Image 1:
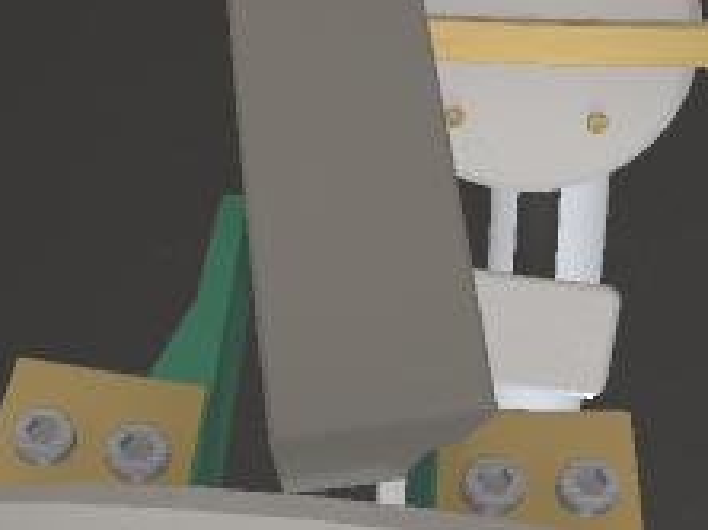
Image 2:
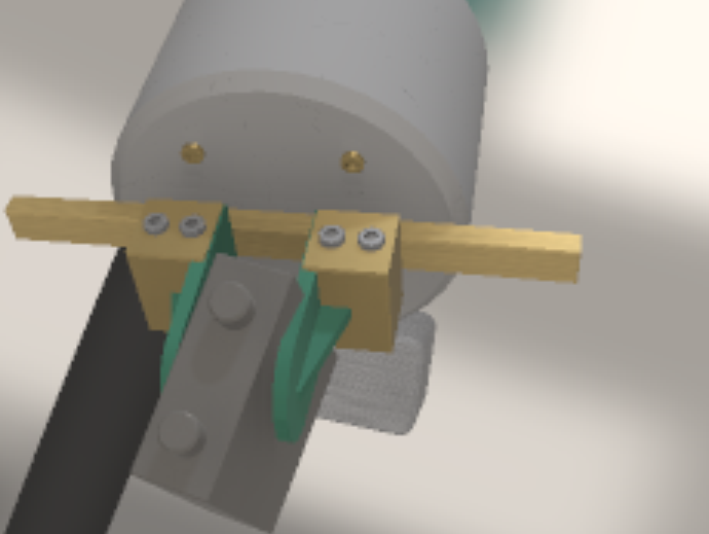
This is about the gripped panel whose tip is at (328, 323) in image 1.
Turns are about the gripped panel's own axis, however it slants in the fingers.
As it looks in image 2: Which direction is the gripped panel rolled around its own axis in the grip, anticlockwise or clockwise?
clockwise
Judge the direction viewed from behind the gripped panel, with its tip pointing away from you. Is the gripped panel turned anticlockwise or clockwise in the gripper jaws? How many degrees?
anticlockwise, 12°
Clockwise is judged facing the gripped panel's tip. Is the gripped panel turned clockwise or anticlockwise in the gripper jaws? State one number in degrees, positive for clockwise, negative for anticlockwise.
12
